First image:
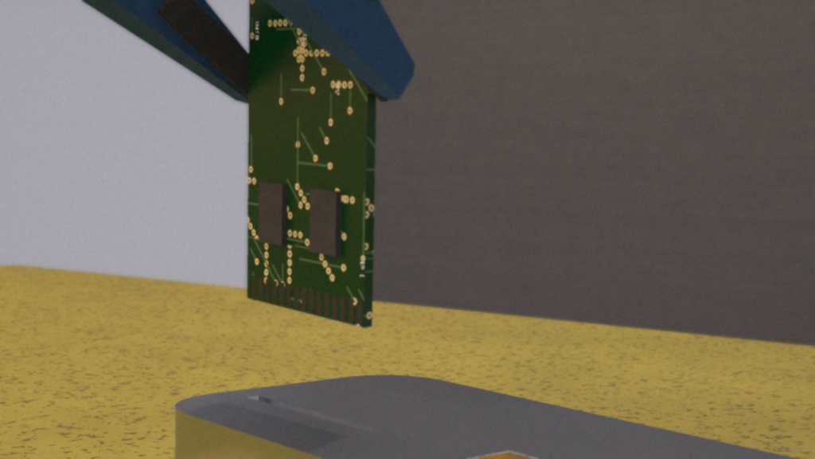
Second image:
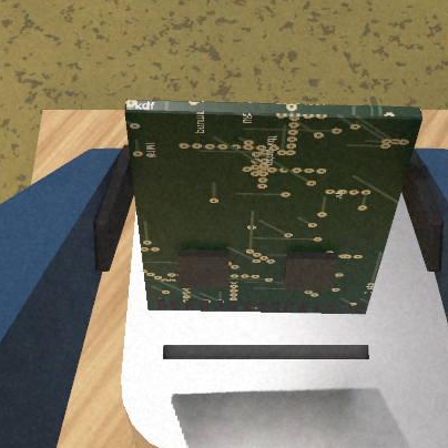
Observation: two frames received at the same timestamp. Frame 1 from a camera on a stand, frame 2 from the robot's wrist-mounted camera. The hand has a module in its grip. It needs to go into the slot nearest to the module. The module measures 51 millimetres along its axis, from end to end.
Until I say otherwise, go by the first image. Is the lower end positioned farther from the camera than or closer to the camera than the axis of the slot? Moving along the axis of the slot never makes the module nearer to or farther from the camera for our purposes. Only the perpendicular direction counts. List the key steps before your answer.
The first image: lower end at (306, 312), slot at (309, 412)
The second image: lower end at (257, 307), slot at (265, 352)
Let g be the gap along the axis, d the offset away from the first image's camera, and s the offset to the right in the first image
s ≈ -0.7 mm
In the first image it looks 15.5 mm out along the axis: 0.98 g + 0.2 d = 15.5
In the second image it looks -1.2 mm across the axis (right is positive): -0.81 d + 0.59 s = -1.2
Solving: g = 15.6 mm, d = 1.0 mm
=> farther

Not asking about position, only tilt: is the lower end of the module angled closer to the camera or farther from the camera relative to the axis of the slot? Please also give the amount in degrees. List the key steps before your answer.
If it were straight, the module would be seen about 83° from end-on
It's seen about 80° from end-on
Its top leans 83 - 80 = 3° closer to the camera, so its lower end points farther from the camera
=> farther, 3°

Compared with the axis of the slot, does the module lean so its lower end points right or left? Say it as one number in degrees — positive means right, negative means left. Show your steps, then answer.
Lower end at (306, 312)
30 mm back along its center line: (308, 118)
If it were straight, that would be at (308, 118)
The difference has a component of 0.4 px left
At about 6.52 px/mm, that's 0.4 / 6.52 = 0.1 mm
Its top leans asin(0.1 / 30) = 0° that way
=> 0
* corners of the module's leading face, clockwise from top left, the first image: (247, 298), (255, 297), (372, 327), (363, 328)
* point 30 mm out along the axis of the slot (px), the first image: (311, 219)
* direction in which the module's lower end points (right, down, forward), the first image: [-0.02, 0.99, 0.11]
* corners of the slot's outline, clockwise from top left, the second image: (163, 344), (368, 344), (369, 359), (162, 359)
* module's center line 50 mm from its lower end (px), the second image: (273, 114)
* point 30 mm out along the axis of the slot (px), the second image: (265, 260)
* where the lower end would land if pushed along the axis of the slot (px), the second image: (257, 351)
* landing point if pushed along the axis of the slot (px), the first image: (304, 411)
